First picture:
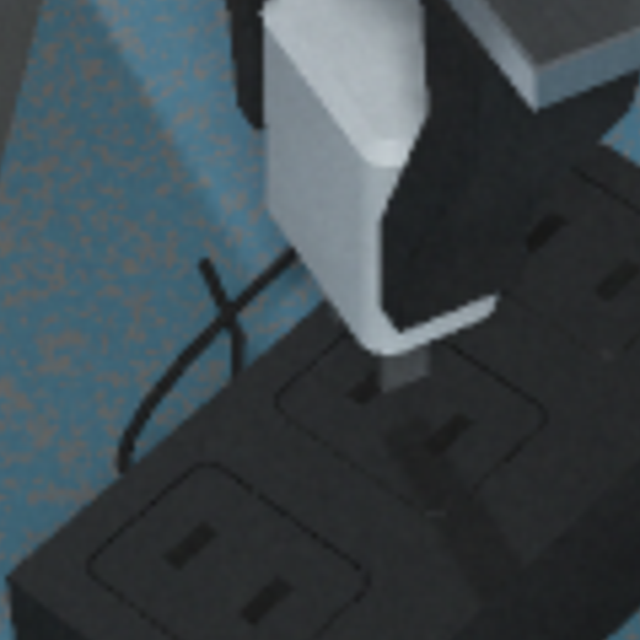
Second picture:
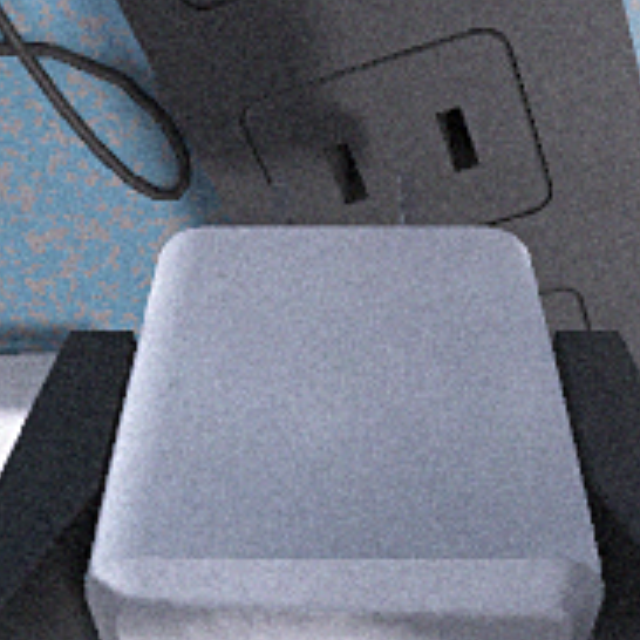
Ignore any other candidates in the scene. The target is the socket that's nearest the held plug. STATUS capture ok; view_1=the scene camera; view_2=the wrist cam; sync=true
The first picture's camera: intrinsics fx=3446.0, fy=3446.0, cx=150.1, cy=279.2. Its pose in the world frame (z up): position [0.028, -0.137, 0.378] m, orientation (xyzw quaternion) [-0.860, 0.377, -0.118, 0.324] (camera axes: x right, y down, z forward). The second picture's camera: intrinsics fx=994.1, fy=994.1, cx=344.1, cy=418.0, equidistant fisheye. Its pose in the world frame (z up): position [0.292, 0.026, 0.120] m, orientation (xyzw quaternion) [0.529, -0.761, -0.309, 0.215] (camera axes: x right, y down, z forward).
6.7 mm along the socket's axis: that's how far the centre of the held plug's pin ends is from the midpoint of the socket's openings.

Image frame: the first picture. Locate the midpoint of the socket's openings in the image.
(410,409)
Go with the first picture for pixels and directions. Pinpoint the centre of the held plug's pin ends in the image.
(378,347)
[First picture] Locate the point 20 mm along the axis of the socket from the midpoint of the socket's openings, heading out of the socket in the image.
(412,310)
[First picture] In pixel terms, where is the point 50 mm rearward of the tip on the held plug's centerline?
(382,80)
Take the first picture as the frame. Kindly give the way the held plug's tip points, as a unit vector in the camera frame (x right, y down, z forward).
[0.04, 0.65, 0.76]
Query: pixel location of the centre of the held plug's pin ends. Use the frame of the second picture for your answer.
(344,198)
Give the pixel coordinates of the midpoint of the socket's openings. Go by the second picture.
(401,157)
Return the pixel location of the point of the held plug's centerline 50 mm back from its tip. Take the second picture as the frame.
(344,604)
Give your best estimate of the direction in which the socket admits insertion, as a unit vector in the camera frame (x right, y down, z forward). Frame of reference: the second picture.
[0.00, -0.70, 0.72]
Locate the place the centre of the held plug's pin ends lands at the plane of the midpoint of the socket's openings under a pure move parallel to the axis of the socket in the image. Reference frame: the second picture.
(344,167)
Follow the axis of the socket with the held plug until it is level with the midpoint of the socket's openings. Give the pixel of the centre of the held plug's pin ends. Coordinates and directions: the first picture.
(378,379)
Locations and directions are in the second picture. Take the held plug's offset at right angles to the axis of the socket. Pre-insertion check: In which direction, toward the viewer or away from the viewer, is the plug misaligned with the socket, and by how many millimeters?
Away from the viewer, 0.9 mm
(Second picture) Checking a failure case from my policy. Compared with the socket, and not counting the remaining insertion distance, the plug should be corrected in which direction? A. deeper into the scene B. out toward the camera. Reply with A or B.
B
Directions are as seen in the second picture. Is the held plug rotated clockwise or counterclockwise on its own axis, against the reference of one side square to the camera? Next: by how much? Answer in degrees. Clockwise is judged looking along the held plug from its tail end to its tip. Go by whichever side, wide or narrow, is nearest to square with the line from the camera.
0.0°
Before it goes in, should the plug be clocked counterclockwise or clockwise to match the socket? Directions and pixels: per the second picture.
counterclockwise
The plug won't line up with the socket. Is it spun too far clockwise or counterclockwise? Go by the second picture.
It's spun 20.4° too far clockwise.
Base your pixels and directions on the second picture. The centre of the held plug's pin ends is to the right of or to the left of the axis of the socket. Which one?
left
